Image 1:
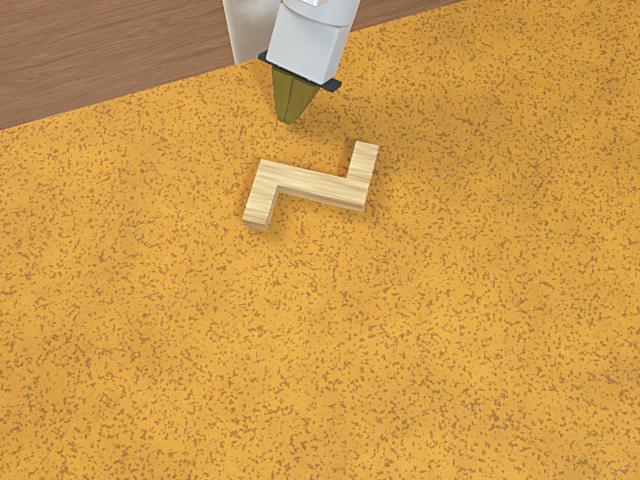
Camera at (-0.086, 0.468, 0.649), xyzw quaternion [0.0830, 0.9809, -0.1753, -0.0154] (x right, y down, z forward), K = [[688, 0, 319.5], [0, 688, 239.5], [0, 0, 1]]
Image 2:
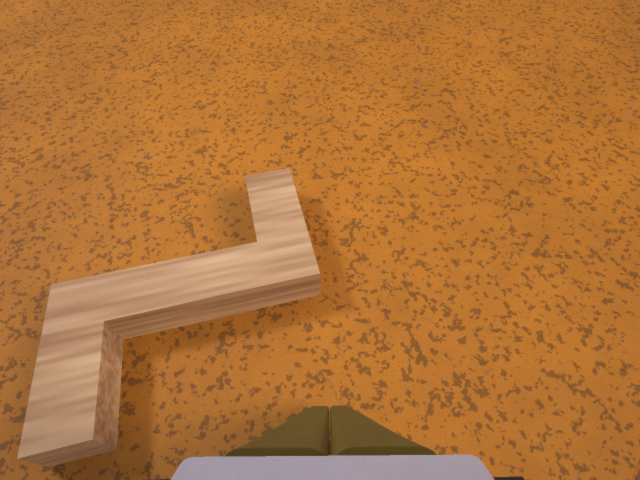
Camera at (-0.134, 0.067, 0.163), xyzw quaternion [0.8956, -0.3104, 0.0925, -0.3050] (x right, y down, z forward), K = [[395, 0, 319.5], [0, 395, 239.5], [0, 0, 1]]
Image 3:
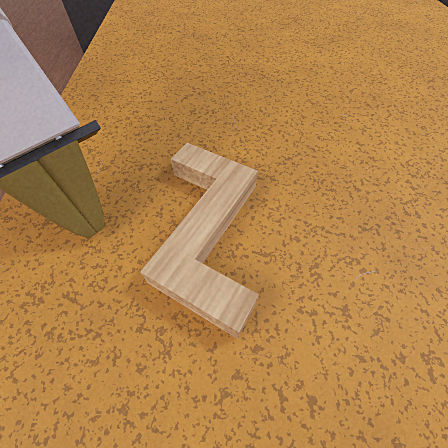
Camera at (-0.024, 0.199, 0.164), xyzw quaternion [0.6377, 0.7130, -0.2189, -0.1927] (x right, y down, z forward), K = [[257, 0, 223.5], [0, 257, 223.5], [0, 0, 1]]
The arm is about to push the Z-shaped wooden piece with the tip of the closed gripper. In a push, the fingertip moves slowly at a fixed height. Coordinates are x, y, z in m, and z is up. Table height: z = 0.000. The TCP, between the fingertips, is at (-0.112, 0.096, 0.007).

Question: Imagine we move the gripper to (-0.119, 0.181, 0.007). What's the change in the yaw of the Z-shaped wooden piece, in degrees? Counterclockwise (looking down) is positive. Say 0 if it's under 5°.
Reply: 16

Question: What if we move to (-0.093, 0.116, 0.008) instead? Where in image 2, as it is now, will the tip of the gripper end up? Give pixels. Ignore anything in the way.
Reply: (335, 343)

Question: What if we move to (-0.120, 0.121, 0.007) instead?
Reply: (274, 375)
